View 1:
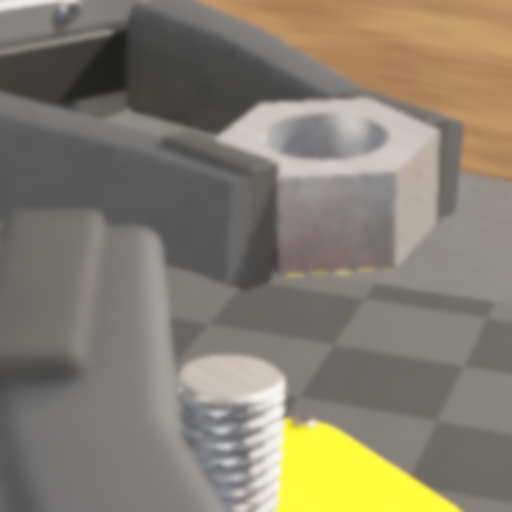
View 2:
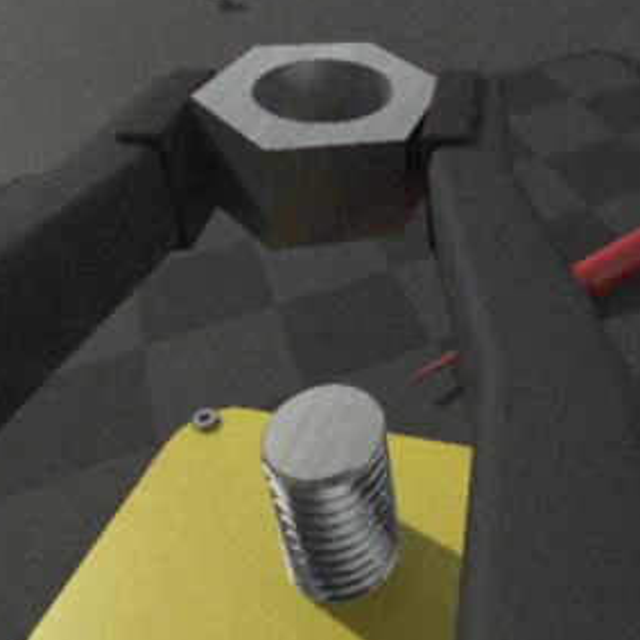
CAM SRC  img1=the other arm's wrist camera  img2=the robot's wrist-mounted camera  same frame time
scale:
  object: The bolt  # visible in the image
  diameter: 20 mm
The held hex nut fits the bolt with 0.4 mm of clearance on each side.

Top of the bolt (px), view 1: (231, 375)
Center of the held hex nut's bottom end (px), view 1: (325, 231)
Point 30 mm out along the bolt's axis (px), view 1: (239, 219)
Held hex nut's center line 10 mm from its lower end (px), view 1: (325, 175)
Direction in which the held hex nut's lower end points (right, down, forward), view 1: [0.03, 0.89, 0.45]
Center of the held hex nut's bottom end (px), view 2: (325, 182)
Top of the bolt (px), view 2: (323, 429)
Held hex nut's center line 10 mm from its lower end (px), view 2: (324, 129)
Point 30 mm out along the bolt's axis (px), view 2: (296, 284)
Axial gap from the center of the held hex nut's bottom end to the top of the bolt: 33.6 mm
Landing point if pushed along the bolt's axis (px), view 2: (348, 337)
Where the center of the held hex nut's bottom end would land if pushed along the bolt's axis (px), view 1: (313, 413)
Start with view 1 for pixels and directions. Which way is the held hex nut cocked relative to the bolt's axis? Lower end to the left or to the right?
Right
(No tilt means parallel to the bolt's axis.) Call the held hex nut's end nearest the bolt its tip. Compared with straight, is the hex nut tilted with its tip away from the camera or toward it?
It's tilted with its tip away from the camera.
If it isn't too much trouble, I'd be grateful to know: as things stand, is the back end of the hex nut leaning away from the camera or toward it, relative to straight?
Toward
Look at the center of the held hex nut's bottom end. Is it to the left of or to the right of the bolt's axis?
Right
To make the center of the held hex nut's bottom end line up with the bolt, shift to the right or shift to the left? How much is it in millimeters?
14.8 mm left
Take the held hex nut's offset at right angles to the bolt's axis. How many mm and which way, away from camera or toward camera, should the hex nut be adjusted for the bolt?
13.6 mm away from the camera.
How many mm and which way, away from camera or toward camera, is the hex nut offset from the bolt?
13.6 mm toward the camera.
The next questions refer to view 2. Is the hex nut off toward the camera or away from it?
away
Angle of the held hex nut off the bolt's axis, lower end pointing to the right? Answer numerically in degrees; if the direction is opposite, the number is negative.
-6
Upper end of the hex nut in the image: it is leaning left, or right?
right
